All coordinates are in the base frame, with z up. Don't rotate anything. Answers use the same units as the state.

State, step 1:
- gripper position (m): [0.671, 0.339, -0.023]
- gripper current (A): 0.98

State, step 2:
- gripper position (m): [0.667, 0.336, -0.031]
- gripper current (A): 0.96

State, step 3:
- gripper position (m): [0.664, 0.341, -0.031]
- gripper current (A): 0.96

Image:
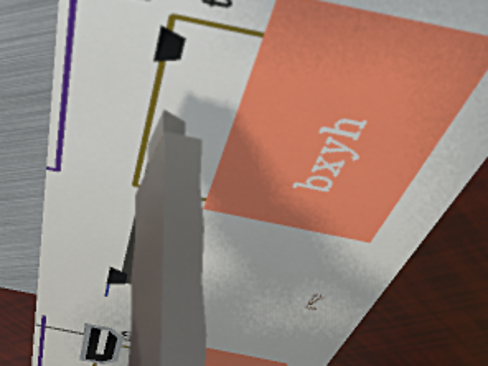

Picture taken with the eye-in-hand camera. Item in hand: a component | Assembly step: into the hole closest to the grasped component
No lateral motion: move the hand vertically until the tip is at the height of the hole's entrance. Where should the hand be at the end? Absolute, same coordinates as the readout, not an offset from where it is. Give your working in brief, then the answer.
Now at [0.664, 0.341, -0.031]
Move by [0.000, 0.000, -0.009]
x: 0.664 + 0.000 = 0.664
y: 0.341 + 0.000 = 0.341
z: -0.031 - 0.009 = -0.040
Final answer: [0.664, 0.341, -0.040]

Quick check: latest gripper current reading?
0.96 A

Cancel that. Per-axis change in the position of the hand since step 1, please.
[-0.007, 0.002, -0.008]
